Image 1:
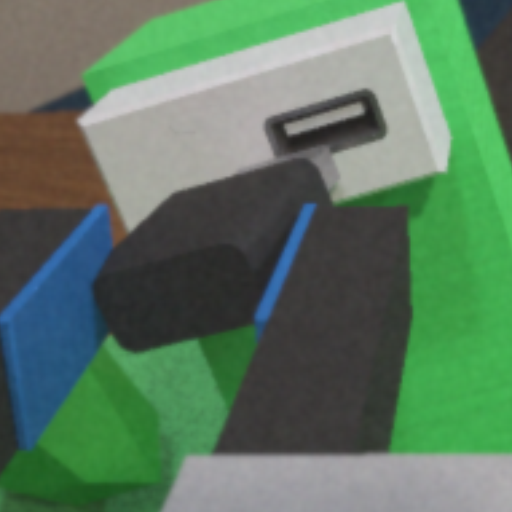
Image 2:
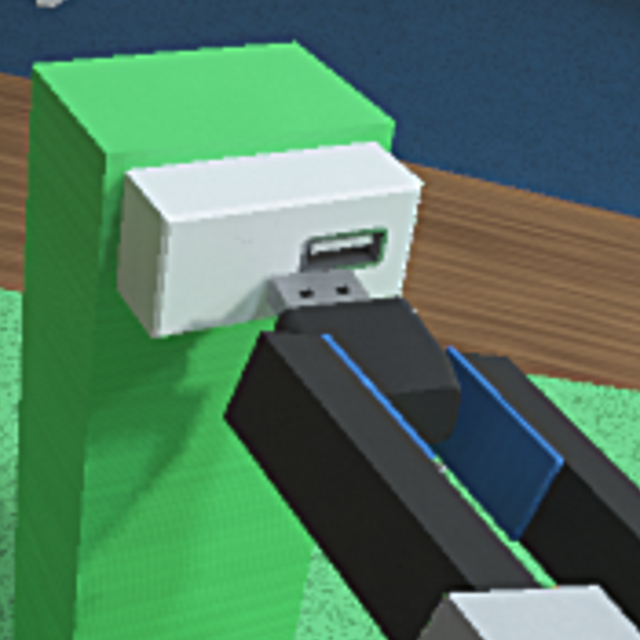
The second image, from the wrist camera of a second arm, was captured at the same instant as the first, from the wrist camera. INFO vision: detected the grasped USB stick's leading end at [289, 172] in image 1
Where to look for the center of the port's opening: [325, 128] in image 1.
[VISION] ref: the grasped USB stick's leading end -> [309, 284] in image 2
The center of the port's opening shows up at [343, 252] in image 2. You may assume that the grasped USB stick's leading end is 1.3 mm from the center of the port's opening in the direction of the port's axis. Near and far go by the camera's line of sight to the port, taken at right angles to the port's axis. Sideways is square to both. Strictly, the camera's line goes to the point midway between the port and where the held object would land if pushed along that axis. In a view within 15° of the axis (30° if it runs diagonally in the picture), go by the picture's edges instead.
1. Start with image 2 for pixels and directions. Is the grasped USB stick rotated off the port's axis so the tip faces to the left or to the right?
Right
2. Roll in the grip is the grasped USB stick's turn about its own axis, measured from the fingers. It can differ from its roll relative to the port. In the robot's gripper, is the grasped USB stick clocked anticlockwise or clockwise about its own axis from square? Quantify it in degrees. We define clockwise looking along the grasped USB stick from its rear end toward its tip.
Anticlockwise, 19°
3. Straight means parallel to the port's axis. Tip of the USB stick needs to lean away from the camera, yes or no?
No
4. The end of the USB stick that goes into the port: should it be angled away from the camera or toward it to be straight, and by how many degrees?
Toward the camera, 7°
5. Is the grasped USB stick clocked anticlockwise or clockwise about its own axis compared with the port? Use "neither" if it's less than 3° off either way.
neither
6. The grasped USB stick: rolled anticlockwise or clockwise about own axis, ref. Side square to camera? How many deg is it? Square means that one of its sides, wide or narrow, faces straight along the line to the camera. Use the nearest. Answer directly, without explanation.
Clockwise, 33°
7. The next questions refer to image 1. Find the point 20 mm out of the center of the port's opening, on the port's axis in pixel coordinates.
[297, 188]
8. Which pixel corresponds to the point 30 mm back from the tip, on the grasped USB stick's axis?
[188, 289]
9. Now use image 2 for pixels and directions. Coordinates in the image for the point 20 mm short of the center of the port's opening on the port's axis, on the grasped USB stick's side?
[418, 328]
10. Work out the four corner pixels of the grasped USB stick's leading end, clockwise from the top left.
[269, 274], [351, 266], [347, 294], [266, 302]
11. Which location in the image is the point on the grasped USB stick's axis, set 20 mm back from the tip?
[361, 365]
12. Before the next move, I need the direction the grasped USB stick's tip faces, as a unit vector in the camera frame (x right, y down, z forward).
[-0.24, -0.51, 0.82]
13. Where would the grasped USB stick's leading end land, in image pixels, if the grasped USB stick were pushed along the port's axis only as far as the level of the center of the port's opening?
[304, 279]
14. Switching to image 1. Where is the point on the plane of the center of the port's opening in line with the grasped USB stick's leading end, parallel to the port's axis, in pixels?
[291, 169]
